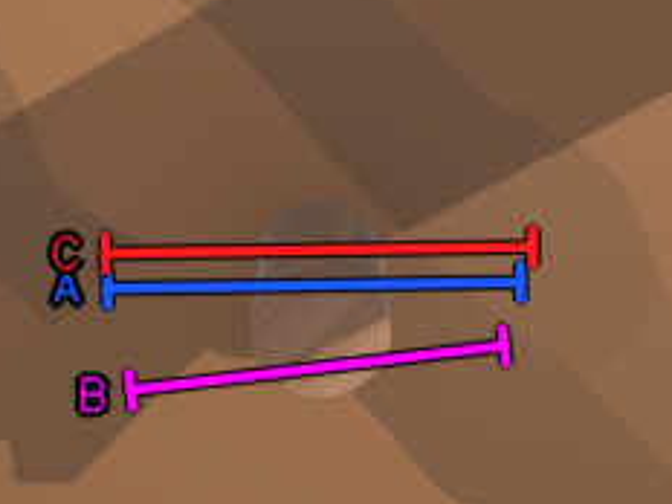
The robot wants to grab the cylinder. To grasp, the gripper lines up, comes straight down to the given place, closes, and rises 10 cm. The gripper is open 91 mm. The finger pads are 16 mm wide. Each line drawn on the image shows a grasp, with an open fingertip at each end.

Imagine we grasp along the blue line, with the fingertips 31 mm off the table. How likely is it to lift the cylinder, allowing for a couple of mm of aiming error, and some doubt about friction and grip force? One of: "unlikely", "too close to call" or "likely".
likely
